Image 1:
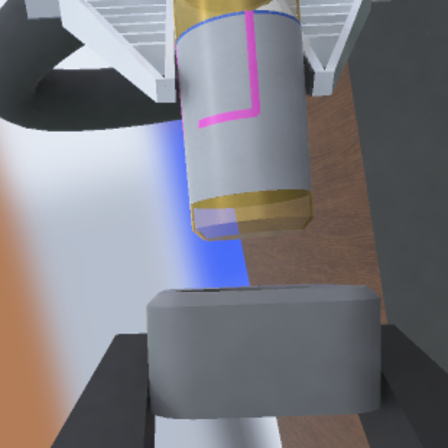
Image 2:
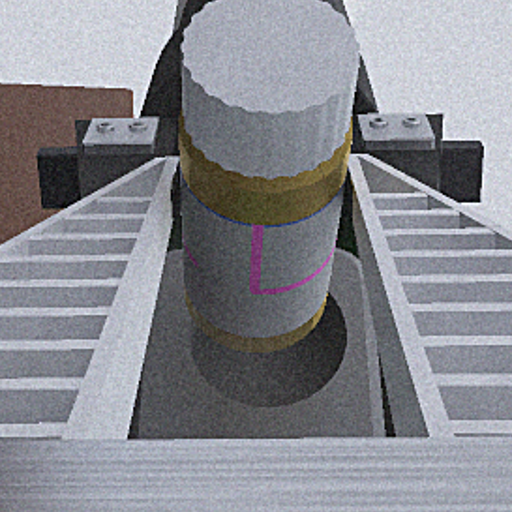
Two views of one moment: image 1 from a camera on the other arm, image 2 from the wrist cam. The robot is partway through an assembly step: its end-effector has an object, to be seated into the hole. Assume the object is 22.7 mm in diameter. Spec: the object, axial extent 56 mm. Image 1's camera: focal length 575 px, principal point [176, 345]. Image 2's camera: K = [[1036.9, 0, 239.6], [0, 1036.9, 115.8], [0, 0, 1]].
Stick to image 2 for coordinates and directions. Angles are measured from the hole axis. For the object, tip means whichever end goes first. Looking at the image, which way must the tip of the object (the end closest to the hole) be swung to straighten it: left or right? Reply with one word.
right
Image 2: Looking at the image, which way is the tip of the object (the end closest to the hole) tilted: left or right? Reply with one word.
left
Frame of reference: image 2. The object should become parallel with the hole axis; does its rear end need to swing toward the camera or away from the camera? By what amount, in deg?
0°
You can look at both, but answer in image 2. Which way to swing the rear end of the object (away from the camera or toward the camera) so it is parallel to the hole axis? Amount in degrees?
0°
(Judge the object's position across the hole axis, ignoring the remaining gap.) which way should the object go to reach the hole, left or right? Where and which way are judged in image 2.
right
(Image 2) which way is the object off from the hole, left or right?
left
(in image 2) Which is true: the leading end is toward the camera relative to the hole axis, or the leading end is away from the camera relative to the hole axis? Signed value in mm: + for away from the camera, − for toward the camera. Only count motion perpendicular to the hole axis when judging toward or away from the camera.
1.3
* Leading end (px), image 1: [252, 235]
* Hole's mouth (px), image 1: [243, 289]
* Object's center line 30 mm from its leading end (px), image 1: [240, 70]
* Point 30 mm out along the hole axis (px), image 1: [239, 129]
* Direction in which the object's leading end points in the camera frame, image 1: [0.09, 0.99, 0.12]
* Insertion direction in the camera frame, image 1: [0.04, 0.99, 0.12]
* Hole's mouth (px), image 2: [267, 333]
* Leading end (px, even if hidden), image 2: [255, 295]
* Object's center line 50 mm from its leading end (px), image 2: [268, 82]
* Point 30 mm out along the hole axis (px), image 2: [265, 230]
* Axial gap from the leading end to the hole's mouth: 10.1 mm
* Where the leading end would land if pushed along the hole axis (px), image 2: [256, 326]
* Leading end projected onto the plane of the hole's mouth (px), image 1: [253, 288]
